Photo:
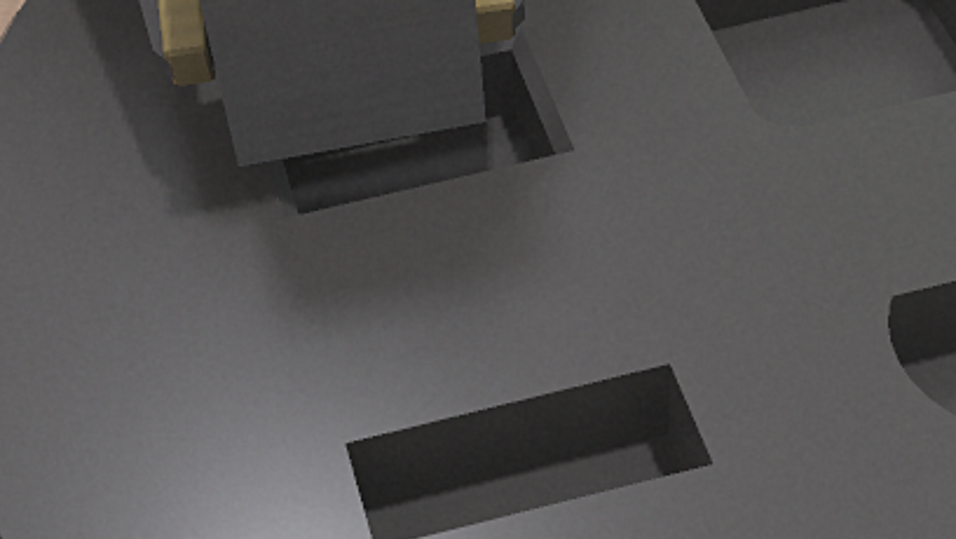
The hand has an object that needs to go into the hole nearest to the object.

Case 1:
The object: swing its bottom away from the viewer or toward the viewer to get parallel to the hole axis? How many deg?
0 degrees
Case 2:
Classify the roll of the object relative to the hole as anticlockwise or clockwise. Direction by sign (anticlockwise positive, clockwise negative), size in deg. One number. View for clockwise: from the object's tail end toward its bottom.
-4
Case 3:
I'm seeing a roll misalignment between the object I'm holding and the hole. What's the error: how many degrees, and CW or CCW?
4° CW
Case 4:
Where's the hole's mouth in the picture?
x=406, y=118
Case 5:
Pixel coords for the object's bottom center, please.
x=351, y=93
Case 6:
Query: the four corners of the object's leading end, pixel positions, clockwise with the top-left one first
x=222, y=66, x=458, y=24, x=485, y=121, x=238, y=166
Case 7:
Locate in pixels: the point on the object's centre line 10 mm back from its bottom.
x=340, y=25
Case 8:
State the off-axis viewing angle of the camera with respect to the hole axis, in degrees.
50
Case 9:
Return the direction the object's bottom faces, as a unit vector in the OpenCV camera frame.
[0.07, 0.57, 0.82]
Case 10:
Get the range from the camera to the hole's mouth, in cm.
23.2 cm
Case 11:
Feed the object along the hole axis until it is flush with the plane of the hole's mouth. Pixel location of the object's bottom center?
x=356, y=123
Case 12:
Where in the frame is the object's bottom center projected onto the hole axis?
x=402, y=88
